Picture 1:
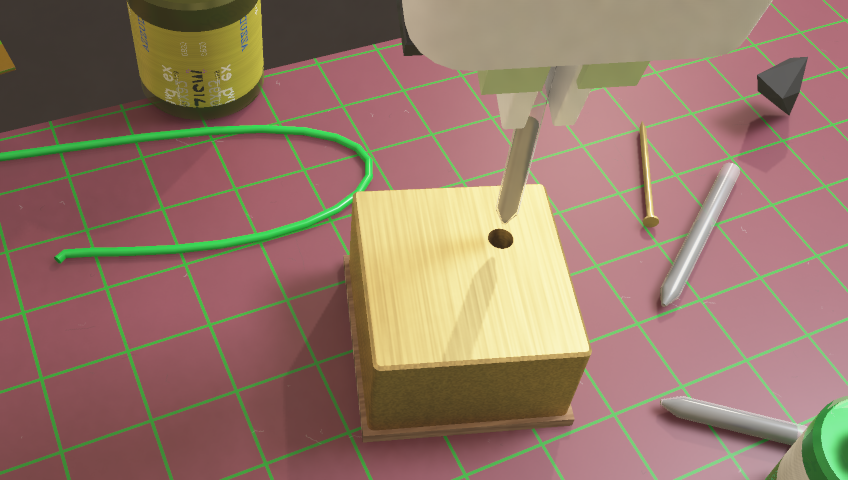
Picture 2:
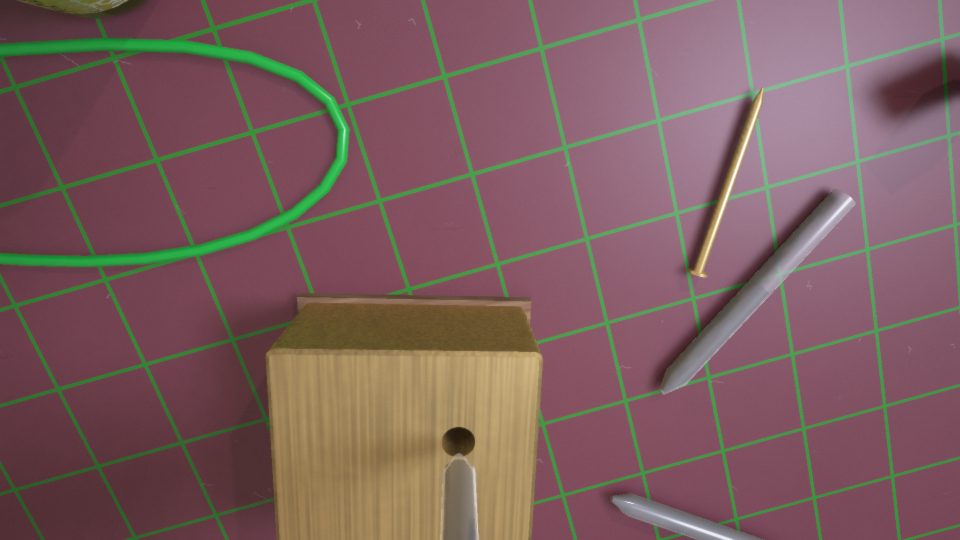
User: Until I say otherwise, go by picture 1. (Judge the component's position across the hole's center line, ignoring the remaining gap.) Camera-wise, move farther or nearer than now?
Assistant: Nearer

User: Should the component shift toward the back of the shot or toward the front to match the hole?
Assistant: Toward the front

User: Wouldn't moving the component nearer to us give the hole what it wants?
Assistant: Yes
